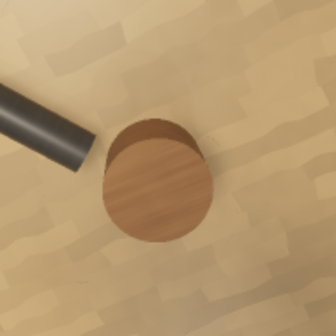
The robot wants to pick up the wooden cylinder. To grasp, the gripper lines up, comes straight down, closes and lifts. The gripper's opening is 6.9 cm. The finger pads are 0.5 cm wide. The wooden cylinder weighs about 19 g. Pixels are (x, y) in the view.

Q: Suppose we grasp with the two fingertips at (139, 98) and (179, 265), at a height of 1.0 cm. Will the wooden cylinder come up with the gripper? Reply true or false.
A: true
